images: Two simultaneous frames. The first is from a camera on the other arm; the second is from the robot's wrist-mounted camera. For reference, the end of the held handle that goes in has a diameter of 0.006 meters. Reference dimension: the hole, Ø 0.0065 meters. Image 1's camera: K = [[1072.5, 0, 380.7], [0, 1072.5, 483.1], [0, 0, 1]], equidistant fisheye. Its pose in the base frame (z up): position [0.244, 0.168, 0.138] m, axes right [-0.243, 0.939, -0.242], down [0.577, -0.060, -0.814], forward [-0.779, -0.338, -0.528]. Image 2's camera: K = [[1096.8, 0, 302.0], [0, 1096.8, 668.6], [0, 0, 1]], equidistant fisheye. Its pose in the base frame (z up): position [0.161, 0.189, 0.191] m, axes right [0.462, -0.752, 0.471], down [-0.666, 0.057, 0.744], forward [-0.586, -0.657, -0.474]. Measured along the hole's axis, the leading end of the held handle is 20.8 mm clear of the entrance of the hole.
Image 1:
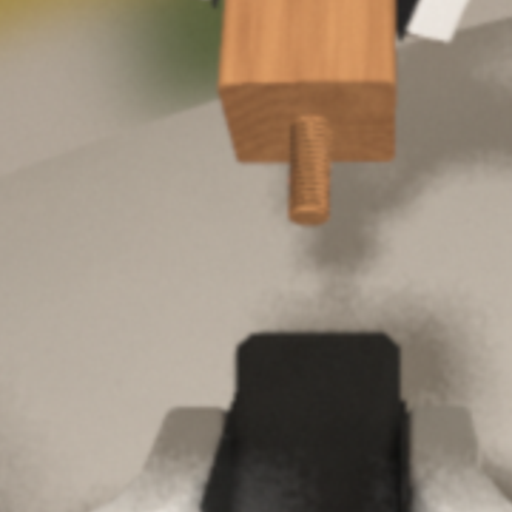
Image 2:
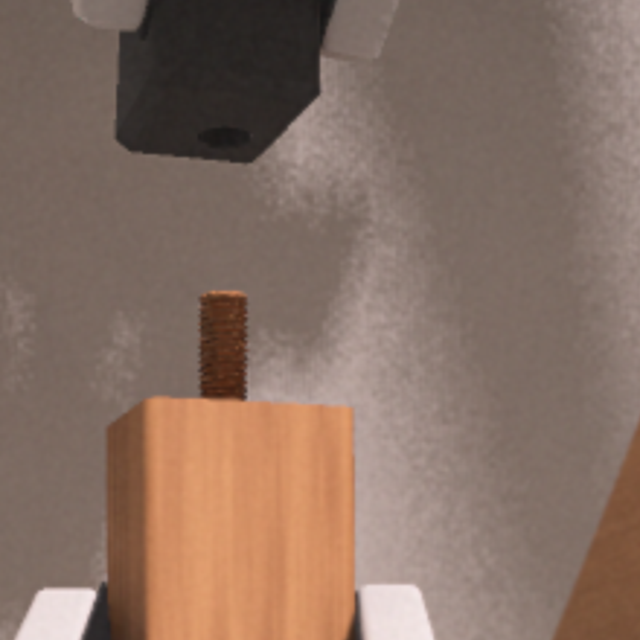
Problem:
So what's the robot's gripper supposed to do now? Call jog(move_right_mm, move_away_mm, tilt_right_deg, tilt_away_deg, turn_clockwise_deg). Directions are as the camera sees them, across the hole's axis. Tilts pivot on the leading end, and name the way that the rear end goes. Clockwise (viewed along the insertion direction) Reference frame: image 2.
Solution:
jog(0.0, 0.0, 0, 0, 0)
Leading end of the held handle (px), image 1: [308, 218]
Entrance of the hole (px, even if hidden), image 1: [305, 362]
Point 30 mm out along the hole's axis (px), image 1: [310, 160]
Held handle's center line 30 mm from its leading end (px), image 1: [313, 38]
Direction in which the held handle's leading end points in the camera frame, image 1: [0.00, 0.98, -0.18]
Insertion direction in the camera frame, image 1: [0.00, 0.98, -0.18]
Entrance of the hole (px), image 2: [224, 138]
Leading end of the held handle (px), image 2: [223, 296]
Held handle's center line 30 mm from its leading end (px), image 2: [224, 545]
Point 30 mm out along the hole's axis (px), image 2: [223, 370]
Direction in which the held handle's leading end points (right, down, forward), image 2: [-0.01, -1.00, -0.08]
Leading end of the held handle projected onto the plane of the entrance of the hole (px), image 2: [224, 138]
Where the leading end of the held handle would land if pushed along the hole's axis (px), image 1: [305, 362]
